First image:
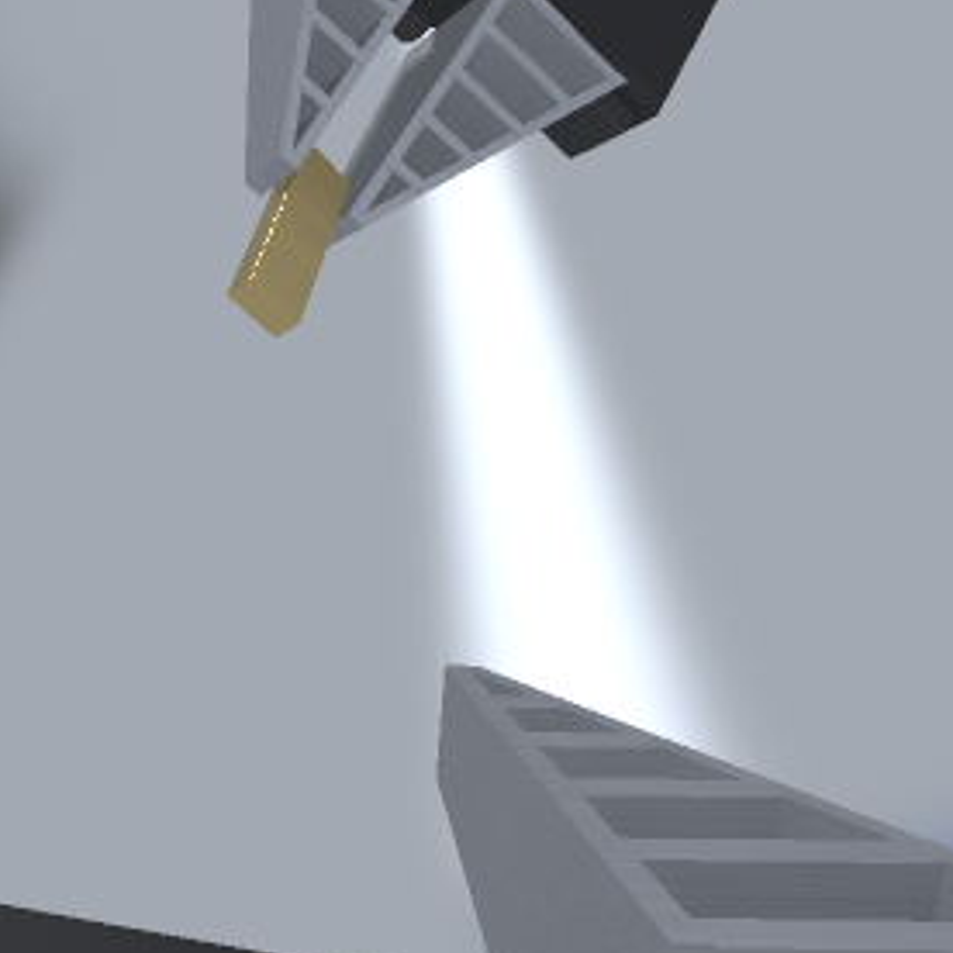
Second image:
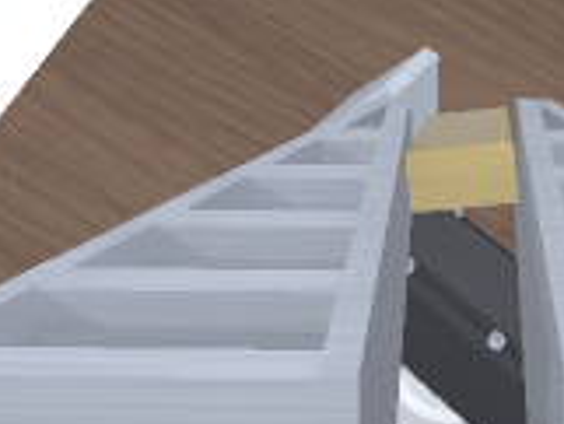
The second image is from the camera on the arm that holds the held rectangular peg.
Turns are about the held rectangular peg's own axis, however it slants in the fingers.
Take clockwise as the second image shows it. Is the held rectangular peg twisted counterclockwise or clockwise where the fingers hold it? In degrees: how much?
6.4° counterclockwise

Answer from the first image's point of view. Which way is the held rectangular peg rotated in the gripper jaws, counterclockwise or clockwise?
clockwise

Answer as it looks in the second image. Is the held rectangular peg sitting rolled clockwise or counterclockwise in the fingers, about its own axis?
counterclockwise

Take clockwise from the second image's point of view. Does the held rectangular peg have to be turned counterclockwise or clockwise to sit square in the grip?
clockwise
